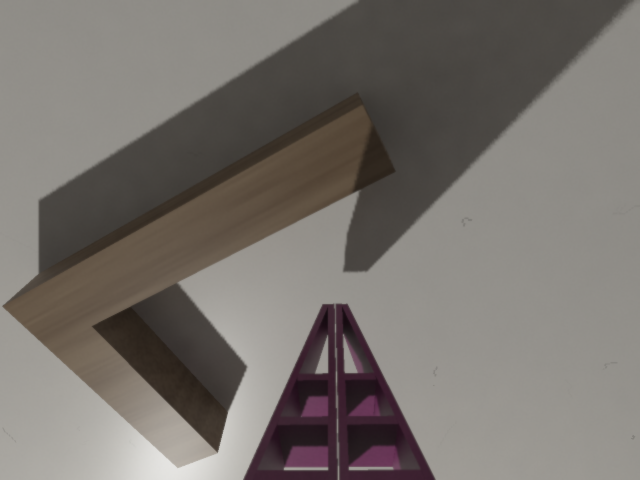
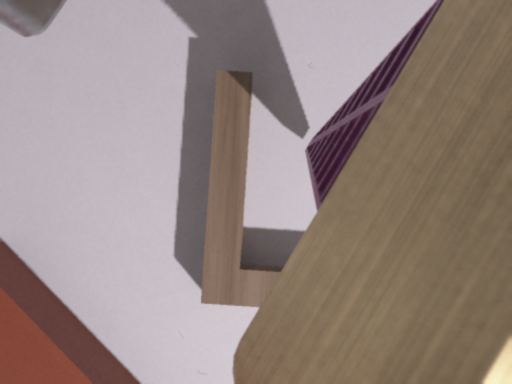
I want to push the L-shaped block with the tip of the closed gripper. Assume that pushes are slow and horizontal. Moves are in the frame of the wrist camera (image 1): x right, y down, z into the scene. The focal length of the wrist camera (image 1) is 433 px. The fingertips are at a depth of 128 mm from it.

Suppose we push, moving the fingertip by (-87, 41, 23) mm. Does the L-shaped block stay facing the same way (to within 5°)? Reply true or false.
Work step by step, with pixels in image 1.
The push goes from (335, 316) to (84, 421).
In image 1, it goes mostly left.
The center of mass is at (173, 292). Projected to the push's height, it's at (171, 296).
The push's line passes below the center of mass.
Pushing left, below the center of mass, turns it clockwise.
Answer: false

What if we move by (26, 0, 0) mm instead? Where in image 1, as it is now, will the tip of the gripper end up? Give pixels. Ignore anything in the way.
(421, 316)

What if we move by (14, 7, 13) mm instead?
(377, 332)
